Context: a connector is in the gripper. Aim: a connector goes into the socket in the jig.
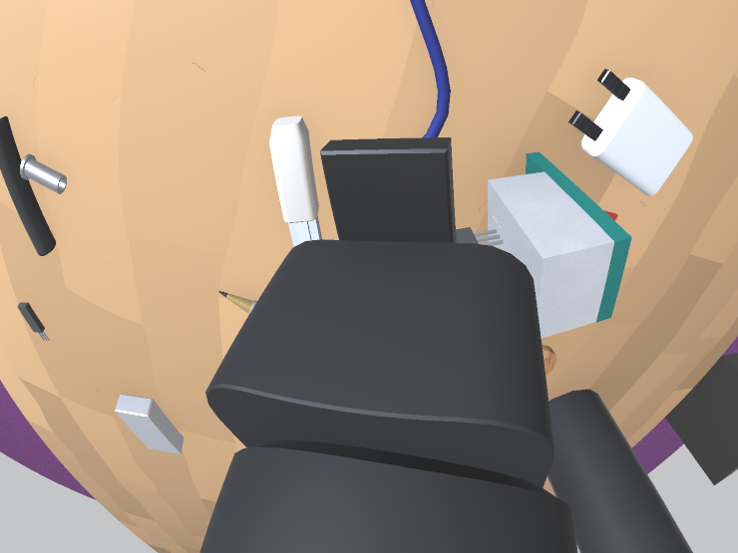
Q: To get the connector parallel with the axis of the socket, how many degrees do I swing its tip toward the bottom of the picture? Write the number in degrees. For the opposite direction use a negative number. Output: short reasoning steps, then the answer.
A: Tip at (499, 236)
10 mm back along its center line: (472, 241)
If it were straight, that would be at (472, 241)
The difference has a component of 0.1 px toward the bottom of the picture
At about 2.85 px/mm, that's 0.1 / 2.85 = 0.0 mm
Its rear end leans asin(0.0 / 10) = 0° that way
Answer: 0
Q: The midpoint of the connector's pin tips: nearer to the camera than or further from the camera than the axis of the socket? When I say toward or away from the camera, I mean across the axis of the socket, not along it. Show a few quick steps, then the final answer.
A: Tip at (499, 236), socket at (496, 219)
Gap along the axis ≈ 1.3 mm
Pushed straight in, it lands at (502, 235)
Its miss has a component of 3.9 px nearer to the camera
Scale that way ≈ 0.76 px/mm
Offset = 3.9 / 0.76 = 5.1 mm
Answer: nearer
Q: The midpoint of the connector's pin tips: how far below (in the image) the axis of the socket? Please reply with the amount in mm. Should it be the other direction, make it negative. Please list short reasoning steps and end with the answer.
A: Tip at (499, 236), socket at (496, 219)
Gap along the axis ≈ 1.3 mm
Pushed straight in, it lands at (502, 235)
Its miss has a component of 16.7 px toward the bottom of the picture
Scale that way ≈ 2.75 px/mm
Offset = 16.7 / 2.75 = 6.1 mm
Answer: 6.1
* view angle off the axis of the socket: 74°
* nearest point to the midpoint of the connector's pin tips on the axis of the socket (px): (492, 220)
